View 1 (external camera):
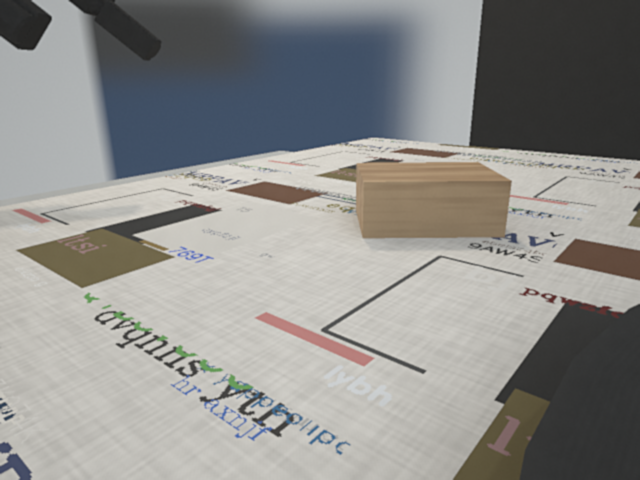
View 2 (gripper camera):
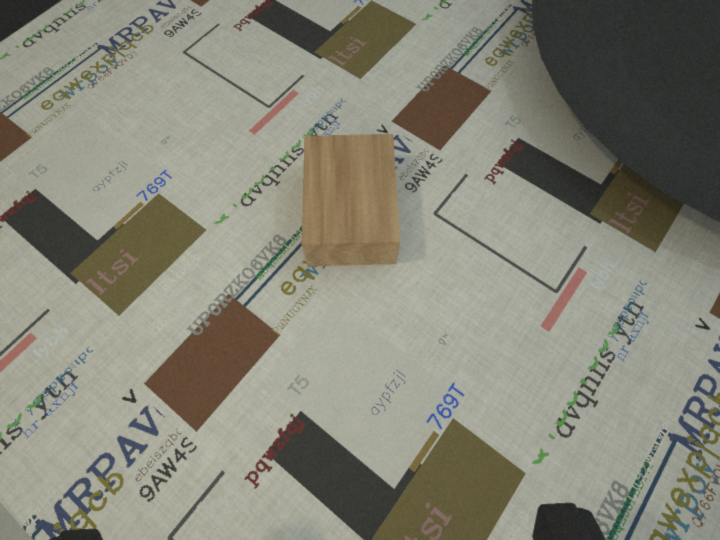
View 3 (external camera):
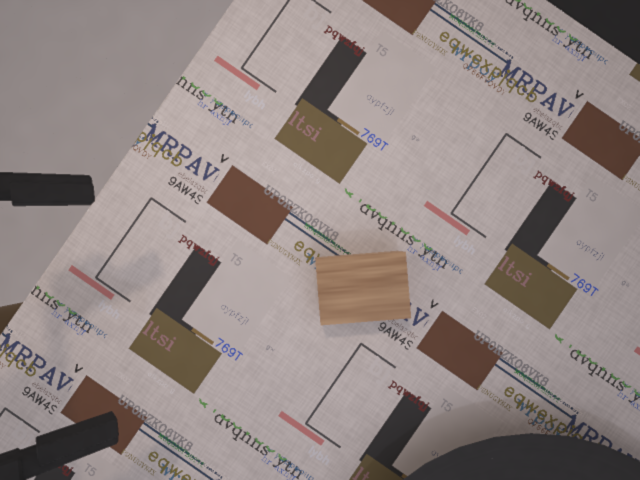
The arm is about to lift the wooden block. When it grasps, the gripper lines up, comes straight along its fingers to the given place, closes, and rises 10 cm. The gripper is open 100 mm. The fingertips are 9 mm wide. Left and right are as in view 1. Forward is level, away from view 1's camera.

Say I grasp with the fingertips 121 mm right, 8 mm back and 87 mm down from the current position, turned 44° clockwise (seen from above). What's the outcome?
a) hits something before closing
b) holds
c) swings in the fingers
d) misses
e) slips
a
